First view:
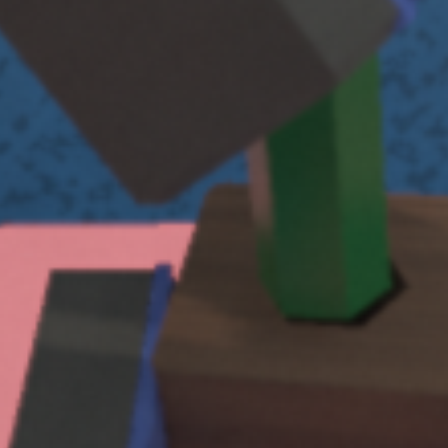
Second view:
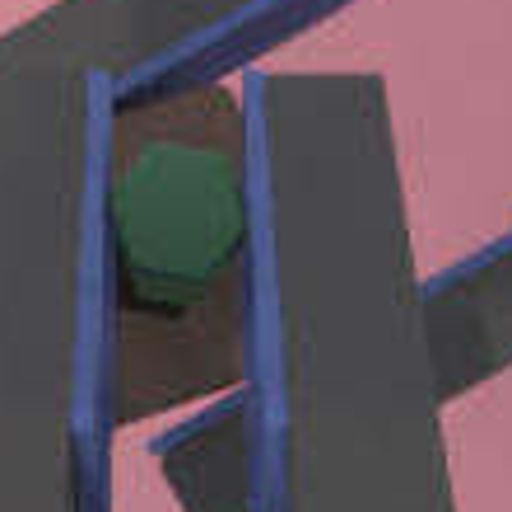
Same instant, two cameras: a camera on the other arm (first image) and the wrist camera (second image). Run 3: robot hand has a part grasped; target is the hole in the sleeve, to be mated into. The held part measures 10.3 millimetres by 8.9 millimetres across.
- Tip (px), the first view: [324, 288]
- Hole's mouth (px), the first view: [334, 281]
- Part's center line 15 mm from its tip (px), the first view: [312, 117]
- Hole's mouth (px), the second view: [153, 255]
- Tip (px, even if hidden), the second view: [176, 251]
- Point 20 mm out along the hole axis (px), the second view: [172, 221]
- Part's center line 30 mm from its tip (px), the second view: [177, 223]
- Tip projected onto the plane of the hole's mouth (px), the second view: [175, 252]
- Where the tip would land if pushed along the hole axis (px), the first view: [325, 296]
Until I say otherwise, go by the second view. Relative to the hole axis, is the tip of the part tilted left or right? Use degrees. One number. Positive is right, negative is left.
5
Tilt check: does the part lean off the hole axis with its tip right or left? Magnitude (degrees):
Right, 5 deg
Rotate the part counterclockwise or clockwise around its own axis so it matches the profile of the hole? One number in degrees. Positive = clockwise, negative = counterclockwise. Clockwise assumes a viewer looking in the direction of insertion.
0
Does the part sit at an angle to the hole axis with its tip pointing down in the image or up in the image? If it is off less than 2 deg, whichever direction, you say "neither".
Up
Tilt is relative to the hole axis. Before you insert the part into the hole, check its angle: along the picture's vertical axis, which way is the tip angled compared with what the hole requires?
Up
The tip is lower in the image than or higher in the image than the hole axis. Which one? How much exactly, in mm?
Higher, 0.3 mm
